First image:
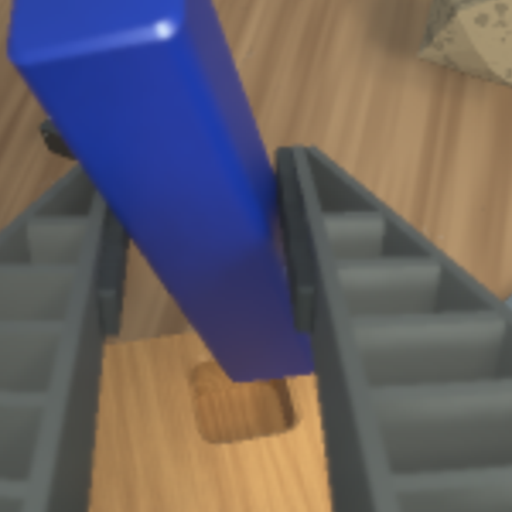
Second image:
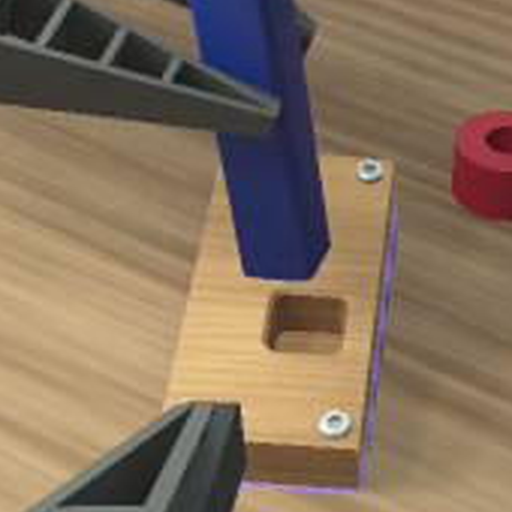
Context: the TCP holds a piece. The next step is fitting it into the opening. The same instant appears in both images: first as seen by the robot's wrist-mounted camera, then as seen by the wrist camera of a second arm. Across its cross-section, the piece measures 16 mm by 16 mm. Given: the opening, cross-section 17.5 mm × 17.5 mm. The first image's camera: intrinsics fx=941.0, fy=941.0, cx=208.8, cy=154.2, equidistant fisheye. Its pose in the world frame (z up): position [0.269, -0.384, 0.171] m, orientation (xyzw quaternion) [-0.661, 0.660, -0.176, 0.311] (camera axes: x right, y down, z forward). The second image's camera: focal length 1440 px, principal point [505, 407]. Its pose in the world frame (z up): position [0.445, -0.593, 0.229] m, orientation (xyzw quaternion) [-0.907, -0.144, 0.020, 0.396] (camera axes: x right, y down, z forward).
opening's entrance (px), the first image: [243, 392]
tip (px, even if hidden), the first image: [272, 335]
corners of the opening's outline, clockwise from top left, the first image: [189, 360], [278, 346], [299, 425], [205, 441]
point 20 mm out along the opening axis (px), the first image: [246, 337]
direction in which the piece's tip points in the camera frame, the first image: [0.23, 0.52, 0.82]
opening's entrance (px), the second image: [307, 321]
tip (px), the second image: [287, 261]
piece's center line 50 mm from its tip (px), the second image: [249, 43]
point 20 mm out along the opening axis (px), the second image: [304, 263]
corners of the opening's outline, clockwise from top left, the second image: [275, 289], [349, 295], [341, 353], [264, 347]
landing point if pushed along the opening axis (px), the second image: [293, 333]
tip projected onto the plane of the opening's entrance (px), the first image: [266, 402]
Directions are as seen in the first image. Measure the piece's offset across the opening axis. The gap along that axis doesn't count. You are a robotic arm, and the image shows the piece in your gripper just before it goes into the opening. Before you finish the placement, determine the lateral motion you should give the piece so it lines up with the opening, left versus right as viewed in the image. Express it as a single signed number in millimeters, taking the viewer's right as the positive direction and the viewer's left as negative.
-4.4 mm
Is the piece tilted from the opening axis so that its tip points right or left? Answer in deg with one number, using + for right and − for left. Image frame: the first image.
+12
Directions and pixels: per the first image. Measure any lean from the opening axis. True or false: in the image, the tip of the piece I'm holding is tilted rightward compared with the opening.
True
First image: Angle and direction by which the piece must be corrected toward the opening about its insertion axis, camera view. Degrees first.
10° counterclockwise
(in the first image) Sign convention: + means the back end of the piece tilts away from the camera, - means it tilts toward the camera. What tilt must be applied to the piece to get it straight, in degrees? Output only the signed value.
+12
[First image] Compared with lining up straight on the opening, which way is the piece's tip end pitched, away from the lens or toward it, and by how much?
Away from the lens, 12°
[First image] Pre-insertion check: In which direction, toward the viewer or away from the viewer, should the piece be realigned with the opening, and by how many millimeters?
Away from the viewer, 1.7 mm
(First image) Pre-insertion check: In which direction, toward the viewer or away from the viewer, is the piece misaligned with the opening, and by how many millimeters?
Toward the viewer, 1.7 mm
